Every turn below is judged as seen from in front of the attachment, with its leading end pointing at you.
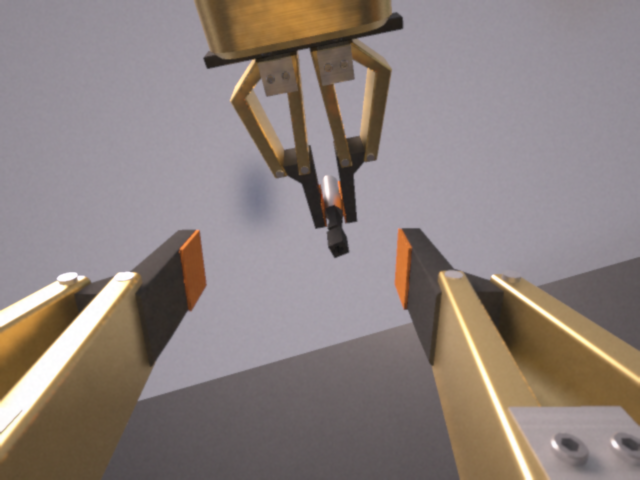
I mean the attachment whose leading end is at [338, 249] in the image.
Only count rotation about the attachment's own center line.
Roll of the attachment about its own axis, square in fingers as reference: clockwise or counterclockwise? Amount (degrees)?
counterclockwise, 16°
